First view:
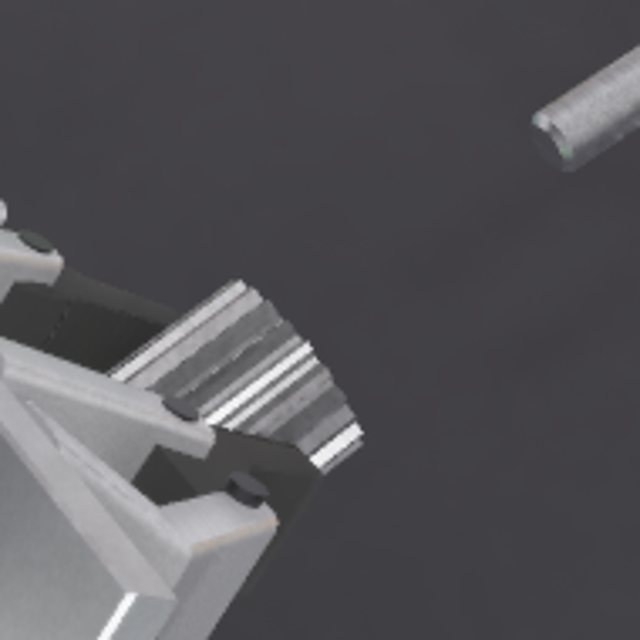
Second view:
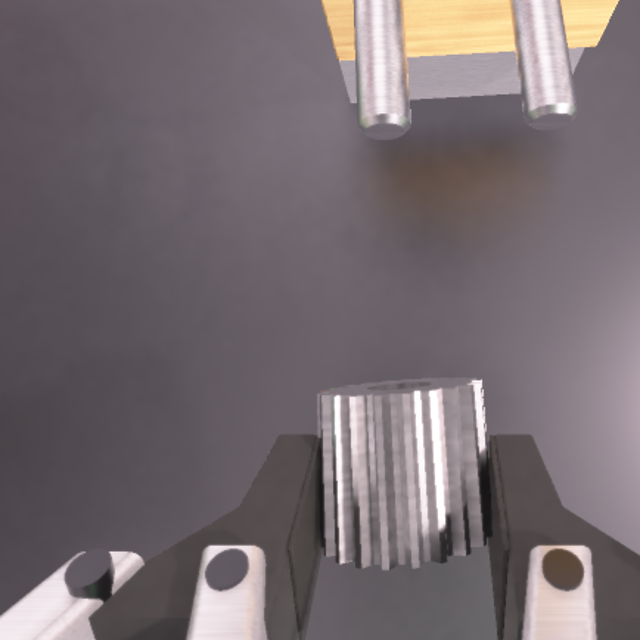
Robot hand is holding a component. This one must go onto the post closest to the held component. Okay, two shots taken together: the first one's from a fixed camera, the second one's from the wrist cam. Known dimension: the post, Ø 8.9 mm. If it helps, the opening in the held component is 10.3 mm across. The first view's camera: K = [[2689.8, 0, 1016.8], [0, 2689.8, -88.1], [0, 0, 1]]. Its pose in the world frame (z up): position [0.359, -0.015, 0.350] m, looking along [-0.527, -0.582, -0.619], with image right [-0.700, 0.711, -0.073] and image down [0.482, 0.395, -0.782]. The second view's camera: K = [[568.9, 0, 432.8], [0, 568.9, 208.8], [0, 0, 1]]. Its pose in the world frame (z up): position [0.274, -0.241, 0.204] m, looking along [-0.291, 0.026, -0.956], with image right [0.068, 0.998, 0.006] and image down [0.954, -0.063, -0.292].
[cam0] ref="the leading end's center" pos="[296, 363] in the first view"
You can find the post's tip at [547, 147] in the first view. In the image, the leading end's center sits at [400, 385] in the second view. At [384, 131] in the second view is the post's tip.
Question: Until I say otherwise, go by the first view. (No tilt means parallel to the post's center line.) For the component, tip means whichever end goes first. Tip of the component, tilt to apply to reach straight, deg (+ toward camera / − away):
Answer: -3°

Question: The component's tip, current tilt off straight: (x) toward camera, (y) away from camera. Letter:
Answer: x

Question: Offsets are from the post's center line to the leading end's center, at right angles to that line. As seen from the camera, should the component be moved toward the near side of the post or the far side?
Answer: near

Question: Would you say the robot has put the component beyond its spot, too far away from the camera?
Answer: Yes

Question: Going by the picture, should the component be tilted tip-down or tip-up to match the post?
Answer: tip-down

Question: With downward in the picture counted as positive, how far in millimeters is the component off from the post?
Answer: +4.9 mm

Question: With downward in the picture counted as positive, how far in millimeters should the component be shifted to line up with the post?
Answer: -4.9 mm
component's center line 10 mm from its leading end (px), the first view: [227, 415]
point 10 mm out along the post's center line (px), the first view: [483, 189]
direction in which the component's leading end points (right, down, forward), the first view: [0.69, -0.55, 0.48]
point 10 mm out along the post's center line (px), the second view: [387, 189]
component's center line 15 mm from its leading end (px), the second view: [406, 490]
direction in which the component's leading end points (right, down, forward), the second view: [-0.07, -0.97, 0.21]
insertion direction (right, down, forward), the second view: [-0.07, -0.95, 0.29]
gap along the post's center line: 40.0 mm
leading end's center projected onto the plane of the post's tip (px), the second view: [388, 148]
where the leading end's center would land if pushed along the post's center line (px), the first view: [557, 186]

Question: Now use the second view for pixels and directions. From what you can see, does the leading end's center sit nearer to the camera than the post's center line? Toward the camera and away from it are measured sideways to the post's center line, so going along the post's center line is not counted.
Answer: no
